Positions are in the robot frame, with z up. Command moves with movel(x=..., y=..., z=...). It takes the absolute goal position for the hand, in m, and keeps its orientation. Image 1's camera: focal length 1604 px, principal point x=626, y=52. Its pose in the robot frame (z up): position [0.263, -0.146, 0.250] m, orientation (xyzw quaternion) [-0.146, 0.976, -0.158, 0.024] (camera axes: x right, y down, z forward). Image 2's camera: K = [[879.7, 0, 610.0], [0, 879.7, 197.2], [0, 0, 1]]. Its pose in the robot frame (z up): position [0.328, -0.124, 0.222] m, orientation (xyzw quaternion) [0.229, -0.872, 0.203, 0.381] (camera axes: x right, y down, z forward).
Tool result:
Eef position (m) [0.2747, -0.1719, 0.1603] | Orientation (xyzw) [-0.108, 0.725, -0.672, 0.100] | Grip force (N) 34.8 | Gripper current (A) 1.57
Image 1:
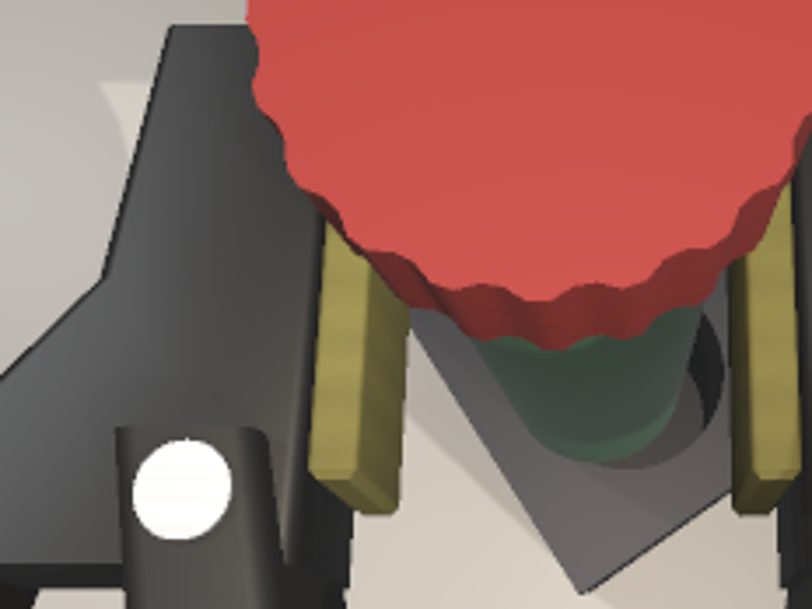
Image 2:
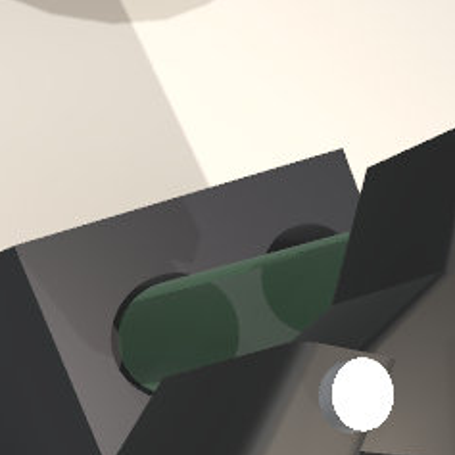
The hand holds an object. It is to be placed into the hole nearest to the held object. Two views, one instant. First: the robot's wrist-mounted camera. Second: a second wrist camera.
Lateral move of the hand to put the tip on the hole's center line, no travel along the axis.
movel(x=0.2717, y=-0.1745, z=0.1603)

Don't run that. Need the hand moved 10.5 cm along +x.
movel(x=0.3797, y=-0.1719, z=0.1603)

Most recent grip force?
34.8 N
